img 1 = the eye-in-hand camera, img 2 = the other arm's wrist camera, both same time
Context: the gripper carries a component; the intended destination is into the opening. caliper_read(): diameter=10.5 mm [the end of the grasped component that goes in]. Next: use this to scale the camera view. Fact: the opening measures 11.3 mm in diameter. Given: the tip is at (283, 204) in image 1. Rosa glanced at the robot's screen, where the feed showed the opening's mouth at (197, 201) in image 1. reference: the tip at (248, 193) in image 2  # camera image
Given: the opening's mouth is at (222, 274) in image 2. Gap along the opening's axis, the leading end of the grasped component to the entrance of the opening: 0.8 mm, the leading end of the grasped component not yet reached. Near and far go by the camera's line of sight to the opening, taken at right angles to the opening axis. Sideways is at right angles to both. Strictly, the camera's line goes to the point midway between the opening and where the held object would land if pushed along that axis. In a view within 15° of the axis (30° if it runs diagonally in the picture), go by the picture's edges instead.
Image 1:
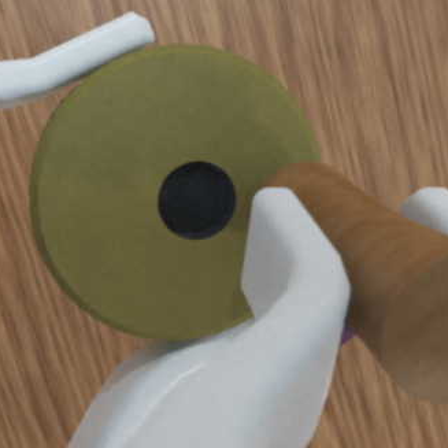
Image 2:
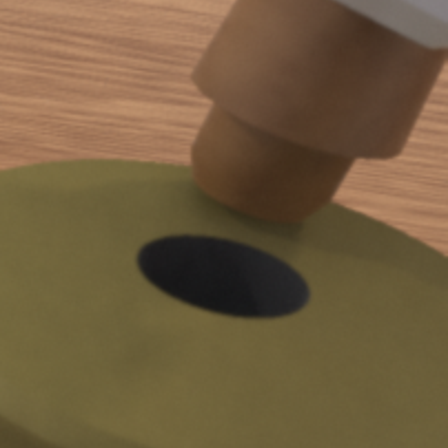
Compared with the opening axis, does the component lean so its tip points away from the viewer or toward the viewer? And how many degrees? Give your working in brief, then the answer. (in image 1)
If it were straight, the component would be seen about 18° from end-on
It's seen about 26° from end-on
Its rear end leans 26 - 18 = 8° away from the viewer, so its tip points toward the viewer
=> toward, 8°
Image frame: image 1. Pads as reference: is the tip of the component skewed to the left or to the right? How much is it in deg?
left, 4°
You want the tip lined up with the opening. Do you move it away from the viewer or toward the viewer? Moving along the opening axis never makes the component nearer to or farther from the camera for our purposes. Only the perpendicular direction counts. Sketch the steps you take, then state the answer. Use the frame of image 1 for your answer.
Image 1: tip at (283, 204), opening at (197, 201)
Image 2: tip at (248, 193), opening at (222, 274)
Let g be the gap along the axis, d the offset away from image 1's camera, and s the offset downward in image 1
s ≈ -4.3 mm
In image 1 it looks 11.0 mm out along the axis: 0.22 g + 0.97 d + 0.08 s = 11.0
In image 2 it looks 6.1 mm out along the axis: 0.9 g + 0.41 d - 0.15 s = 6.1
Solving: g = 0.8 mm, d = 11.5 mm
=> toward
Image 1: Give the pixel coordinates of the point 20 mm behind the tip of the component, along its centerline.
(345, 247)
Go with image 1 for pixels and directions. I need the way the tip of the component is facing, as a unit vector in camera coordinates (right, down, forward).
[-0.09, -0.36, 0.93]
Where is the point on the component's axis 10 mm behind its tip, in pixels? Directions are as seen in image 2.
(319, 65)
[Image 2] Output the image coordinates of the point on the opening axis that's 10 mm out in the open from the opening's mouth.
(273, 136)
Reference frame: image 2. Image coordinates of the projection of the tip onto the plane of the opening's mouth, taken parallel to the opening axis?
(244, 203)
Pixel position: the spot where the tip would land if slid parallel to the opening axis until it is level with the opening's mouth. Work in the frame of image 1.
(282, 203)
